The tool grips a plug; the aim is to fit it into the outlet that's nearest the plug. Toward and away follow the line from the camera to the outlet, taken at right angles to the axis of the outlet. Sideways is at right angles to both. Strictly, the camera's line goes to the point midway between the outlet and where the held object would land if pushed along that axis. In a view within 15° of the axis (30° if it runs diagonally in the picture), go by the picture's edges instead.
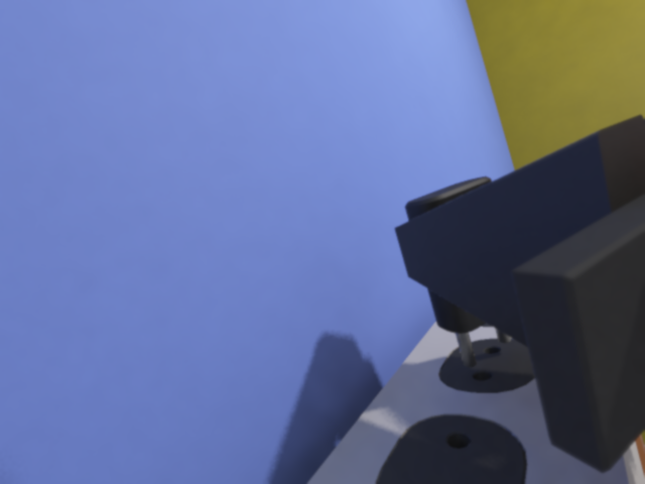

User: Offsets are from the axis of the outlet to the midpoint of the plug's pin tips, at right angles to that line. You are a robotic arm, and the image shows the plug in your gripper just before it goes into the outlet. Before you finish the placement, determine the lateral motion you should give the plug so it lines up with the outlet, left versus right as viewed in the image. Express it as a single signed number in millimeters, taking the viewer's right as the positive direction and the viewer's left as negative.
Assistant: -1.2 mm
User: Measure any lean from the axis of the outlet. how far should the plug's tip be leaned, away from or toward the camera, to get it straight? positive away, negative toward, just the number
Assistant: -7°
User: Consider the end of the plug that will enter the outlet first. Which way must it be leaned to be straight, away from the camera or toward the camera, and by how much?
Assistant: Toward the camera, 7°
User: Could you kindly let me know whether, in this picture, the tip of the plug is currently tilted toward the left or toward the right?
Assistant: The tip is tilted toward the left.
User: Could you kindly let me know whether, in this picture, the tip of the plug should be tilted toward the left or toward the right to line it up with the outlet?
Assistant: The tip should be tilted toward the right.
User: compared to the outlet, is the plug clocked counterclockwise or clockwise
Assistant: clockwise
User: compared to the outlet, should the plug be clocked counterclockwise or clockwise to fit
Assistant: counterclockwise
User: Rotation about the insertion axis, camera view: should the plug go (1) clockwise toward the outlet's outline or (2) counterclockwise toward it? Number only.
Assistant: 2
